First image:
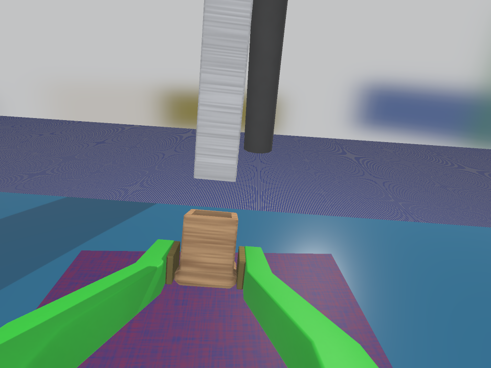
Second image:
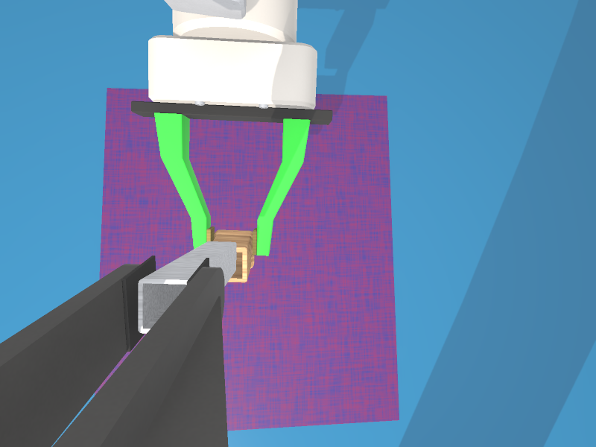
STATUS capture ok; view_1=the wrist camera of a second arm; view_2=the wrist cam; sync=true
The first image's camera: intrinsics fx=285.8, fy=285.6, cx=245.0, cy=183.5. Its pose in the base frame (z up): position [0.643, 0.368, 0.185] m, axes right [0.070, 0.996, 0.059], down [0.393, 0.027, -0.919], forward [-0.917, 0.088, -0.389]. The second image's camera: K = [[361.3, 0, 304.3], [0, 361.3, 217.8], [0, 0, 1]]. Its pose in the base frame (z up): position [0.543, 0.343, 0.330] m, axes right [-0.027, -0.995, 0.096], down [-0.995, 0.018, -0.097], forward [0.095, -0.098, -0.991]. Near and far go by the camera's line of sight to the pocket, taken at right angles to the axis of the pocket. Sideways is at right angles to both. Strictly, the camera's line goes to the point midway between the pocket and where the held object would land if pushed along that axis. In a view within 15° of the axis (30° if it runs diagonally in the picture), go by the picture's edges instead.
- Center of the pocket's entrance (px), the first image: (212, 213)
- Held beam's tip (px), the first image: (216, 175)
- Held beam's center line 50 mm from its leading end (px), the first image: (227, 30)
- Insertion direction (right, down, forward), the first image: [-0.09, 1.00, 0.02]
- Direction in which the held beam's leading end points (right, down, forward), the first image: [-0.10, 0.97, 0.24]
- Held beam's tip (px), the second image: (221, 256)
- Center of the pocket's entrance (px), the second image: (228, 265)
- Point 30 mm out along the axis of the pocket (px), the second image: (217, 290)
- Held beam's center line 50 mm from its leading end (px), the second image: (195, 279)
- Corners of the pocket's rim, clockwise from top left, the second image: (213, 251), (242, 252), (242, 278), (213, 277)
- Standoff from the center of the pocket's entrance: 16.0 mm
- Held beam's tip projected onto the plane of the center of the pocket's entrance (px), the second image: (226, 245)
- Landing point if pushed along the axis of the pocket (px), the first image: (212, 217)
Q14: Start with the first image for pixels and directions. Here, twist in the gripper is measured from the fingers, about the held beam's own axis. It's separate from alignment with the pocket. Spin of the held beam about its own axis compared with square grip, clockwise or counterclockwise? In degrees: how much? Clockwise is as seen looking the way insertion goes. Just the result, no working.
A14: Counterclockwise, 0.4°
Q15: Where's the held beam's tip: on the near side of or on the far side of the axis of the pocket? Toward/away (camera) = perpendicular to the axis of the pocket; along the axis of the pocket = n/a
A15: Near side
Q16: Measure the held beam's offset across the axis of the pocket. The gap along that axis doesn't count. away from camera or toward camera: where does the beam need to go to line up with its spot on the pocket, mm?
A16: away from camera, 11.5 mm
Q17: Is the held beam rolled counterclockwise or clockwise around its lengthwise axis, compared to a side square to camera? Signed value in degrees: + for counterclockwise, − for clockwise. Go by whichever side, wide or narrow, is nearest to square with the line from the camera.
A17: -2.9
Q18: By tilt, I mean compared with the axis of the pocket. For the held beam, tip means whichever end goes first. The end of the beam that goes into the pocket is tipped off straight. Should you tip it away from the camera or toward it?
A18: toward
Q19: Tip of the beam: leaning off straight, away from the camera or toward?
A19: Away
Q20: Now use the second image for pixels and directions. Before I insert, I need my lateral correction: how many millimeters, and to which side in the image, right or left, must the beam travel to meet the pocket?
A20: 5.0 mm, right
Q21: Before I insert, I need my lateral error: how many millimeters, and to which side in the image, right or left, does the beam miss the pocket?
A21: 5.0 mm, left
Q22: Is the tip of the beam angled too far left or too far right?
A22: Too far right
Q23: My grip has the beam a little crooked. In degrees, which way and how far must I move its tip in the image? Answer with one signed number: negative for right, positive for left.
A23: 4.8°
